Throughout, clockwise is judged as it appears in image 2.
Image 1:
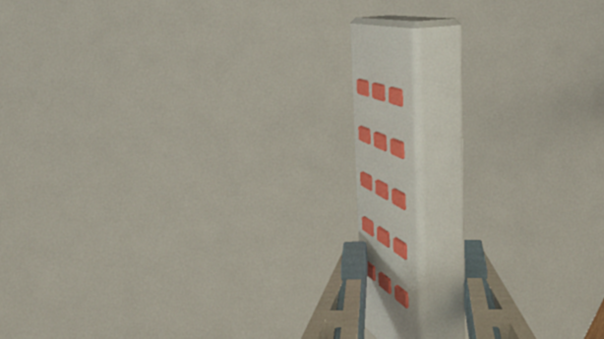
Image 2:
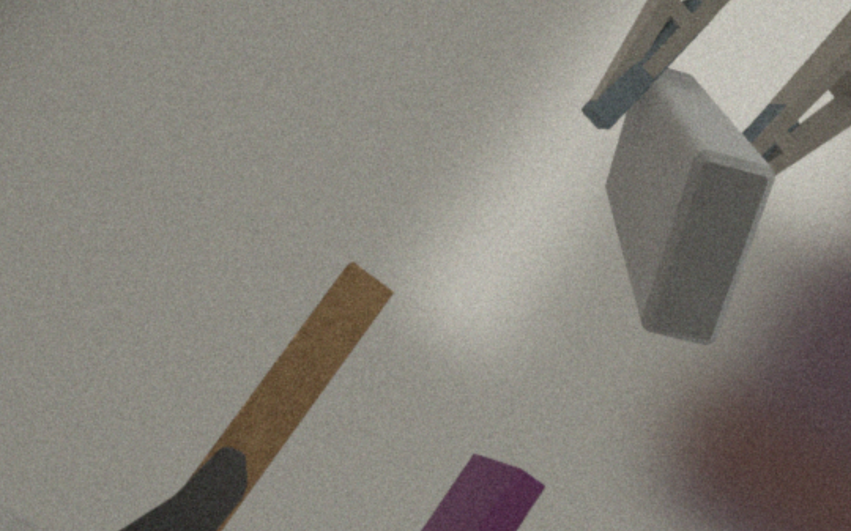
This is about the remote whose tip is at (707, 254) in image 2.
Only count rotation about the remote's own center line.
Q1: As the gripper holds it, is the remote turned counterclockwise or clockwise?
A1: Counterclockwise
